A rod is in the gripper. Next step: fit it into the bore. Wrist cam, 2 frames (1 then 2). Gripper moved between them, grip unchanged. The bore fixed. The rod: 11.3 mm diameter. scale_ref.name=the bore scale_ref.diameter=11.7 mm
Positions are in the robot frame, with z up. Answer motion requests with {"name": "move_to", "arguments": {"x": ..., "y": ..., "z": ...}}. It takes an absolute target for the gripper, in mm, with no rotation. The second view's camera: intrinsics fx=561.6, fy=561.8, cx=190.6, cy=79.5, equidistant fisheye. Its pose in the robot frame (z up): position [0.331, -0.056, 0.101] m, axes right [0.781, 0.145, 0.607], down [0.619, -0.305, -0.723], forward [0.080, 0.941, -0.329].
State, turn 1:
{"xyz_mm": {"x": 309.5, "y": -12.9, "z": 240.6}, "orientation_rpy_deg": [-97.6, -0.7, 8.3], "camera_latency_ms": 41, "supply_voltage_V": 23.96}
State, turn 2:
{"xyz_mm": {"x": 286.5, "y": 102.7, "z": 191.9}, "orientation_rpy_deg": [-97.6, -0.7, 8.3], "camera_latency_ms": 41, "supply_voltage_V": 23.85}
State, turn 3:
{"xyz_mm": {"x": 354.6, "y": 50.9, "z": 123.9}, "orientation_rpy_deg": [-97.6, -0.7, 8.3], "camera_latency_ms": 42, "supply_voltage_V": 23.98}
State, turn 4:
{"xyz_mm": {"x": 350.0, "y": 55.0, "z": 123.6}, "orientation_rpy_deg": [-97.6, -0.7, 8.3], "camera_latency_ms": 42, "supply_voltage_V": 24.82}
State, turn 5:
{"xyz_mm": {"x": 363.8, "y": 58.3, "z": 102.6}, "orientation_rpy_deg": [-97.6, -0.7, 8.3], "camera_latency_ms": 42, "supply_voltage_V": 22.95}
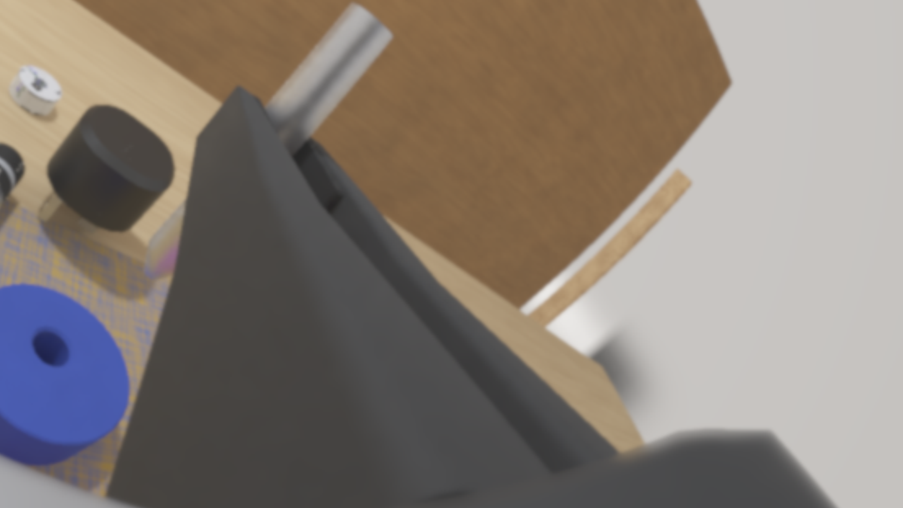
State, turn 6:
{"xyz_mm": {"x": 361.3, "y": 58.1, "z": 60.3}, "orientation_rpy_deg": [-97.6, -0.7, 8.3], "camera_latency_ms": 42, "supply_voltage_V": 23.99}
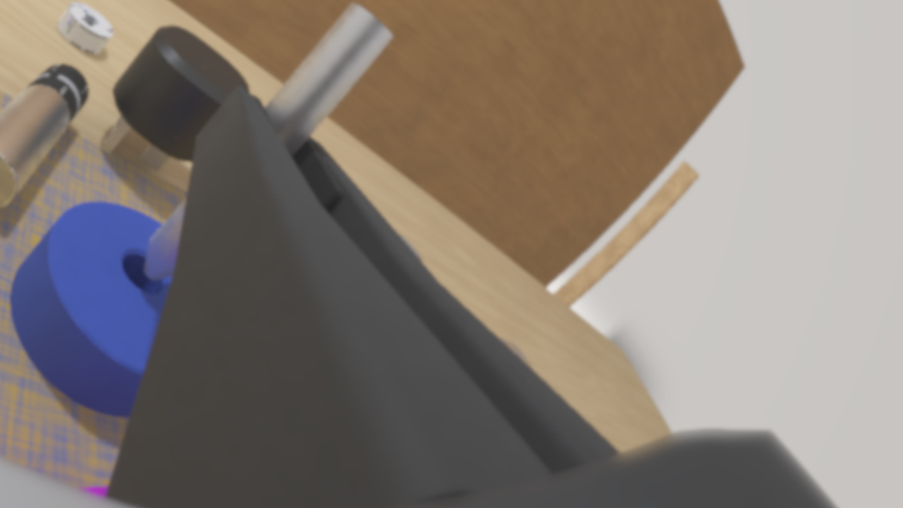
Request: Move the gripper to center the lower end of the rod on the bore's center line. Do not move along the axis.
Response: {"name": "move_to", "arguments": {"x": 360.8, "y": 61.5, "z": 60.3}}
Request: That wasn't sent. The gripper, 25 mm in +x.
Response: {"name": "move_to", "arguments": {"x": 386.3, "y": 58.1, "z": 60.3}}
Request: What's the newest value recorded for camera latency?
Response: 42 ms
